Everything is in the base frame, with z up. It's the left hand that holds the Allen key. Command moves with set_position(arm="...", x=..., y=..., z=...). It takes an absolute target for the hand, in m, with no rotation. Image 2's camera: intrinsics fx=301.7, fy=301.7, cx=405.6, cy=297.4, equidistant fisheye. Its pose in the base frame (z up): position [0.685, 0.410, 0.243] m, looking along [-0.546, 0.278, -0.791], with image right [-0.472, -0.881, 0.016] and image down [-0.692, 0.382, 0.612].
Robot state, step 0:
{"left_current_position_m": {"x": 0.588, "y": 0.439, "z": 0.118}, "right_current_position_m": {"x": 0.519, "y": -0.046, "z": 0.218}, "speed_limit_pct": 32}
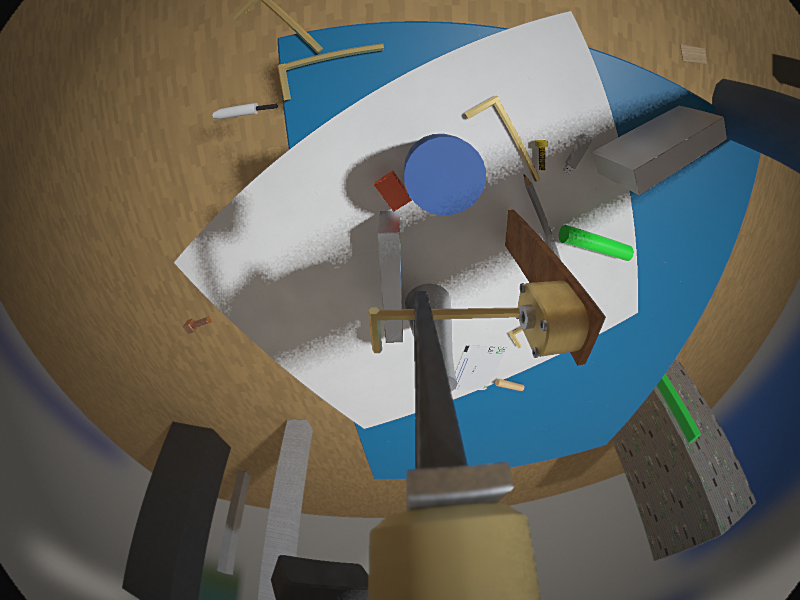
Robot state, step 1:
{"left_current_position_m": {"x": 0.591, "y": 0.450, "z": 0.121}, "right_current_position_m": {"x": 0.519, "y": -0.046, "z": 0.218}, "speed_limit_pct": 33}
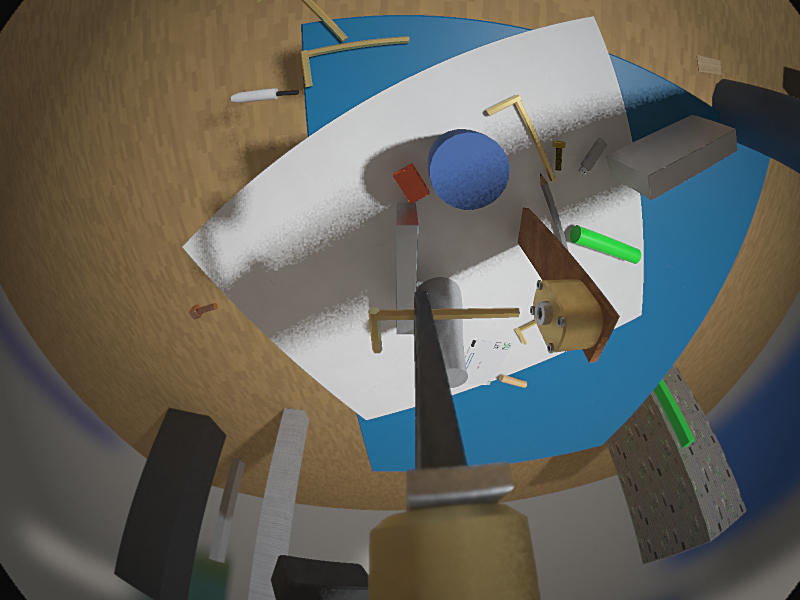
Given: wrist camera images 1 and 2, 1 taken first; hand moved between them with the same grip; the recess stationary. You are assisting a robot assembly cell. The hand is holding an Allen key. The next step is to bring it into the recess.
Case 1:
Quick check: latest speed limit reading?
33%

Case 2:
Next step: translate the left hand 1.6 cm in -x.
set_position(arm="left", x=0.575, y=0.450, z=0.121)
